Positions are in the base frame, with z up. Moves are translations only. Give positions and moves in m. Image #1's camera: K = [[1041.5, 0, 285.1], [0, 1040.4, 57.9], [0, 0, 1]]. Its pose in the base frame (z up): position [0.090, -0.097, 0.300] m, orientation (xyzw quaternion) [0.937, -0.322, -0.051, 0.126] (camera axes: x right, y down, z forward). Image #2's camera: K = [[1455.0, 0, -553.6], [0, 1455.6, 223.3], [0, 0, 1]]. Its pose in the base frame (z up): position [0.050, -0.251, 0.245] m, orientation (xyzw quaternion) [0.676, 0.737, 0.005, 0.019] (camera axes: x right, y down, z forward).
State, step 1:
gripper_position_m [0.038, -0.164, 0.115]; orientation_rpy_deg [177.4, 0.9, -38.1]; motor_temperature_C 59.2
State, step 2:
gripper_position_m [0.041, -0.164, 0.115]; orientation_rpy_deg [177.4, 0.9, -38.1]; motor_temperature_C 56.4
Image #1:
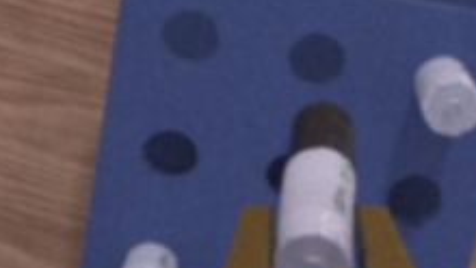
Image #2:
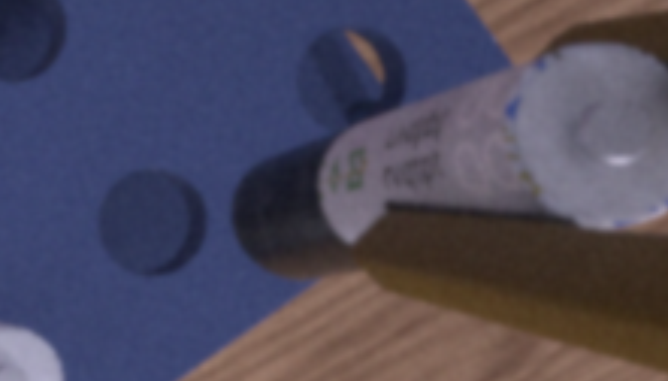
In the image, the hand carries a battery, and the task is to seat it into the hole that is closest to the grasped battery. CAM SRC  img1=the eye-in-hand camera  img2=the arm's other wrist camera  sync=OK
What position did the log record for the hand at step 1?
[0.038, -0.164, 0.115]
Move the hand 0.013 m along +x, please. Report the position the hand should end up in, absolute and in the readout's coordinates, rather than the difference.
[0.054, -0.164, 0.115]
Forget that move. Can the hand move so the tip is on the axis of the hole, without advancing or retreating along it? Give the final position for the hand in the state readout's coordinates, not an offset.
[0.043, -0.160, 0.115]
